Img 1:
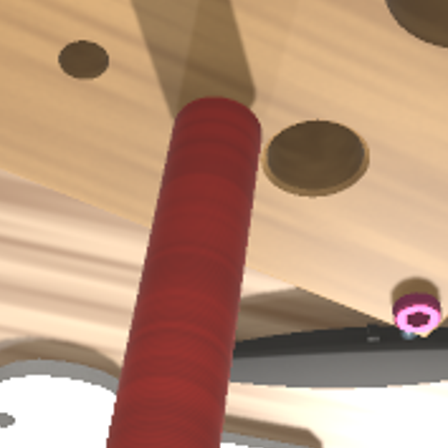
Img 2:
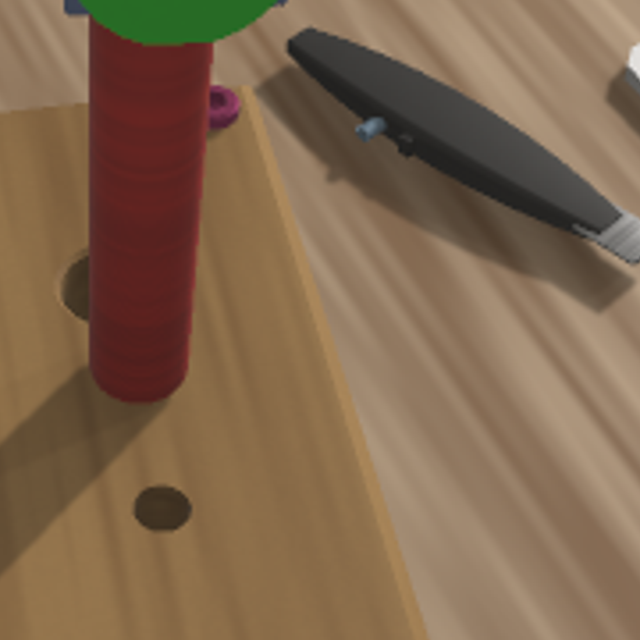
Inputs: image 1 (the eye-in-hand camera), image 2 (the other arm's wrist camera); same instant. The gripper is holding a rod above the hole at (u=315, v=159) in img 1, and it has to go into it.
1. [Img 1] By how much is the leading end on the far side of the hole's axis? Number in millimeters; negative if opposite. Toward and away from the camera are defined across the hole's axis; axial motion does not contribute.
-6.0
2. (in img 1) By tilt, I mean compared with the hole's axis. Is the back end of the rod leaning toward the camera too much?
Yes
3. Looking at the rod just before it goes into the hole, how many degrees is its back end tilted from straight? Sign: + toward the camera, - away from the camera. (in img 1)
+5°
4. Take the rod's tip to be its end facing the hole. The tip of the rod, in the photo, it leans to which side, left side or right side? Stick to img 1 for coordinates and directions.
right
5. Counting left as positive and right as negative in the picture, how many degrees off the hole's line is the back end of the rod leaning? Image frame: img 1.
6°
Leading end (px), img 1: (217, 132)
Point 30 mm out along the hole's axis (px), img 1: (332, 383)
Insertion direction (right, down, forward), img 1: [0.05, -0.69, 0.72]
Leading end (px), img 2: (138, 362)
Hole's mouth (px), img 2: (112, 284)
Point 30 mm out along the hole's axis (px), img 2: (113, 43)
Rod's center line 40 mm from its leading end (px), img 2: (150, 69)
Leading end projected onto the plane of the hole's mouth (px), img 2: (138, 372)
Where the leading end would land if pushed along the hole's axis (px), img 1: (217, 122)
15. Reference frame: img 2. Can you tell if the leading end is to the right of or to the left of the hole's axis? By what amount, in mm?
Right, 2.6 mm
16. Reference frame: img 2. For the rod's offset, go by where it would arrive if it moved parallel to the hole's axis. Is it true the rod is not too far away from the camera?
Yes
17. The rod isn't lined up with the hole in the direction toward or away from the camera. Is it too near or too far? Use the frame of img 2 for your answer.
Too near
